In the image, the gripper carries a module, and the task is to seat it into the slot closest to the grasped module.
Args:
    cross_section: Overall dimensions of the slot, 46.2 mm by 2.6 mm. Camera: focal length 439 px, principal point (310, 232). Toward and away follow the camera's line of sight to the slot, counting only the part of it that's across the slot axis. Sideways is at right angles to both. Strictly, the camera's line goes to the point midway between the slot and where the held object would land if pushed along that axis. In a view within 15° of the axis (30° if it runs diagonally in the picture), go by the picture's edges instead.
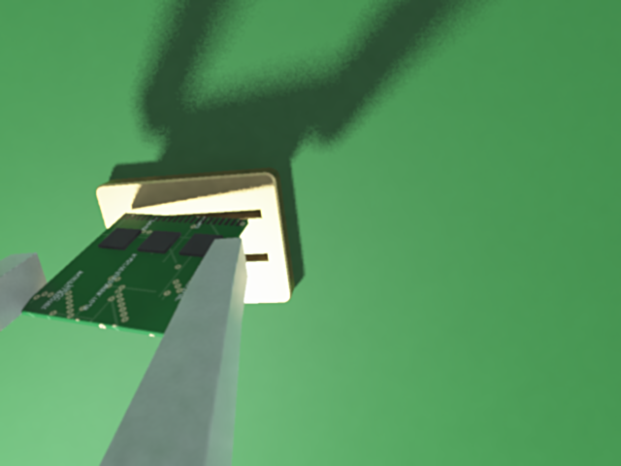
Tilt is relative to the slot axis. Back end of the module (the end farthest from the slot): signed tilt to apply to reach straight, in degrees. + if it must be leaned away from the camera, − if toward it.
-17°
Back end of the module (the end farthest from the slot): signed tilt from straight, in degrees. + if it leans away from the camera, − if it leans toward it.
17°
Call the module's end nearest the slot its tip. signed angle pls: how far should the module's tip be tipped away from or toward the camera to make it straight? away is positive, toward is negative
+17°
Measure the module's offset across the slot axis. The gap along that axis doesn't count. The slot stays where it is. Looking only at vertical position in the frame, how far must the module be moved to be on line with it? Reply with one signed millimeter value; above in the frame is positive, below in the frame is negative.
-2.0 mm
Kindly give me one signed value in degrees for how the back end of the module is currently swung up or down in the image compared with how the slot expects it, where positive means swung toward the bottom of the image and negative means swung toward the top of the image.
+5°
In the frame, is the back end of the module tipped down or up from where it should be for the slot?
down
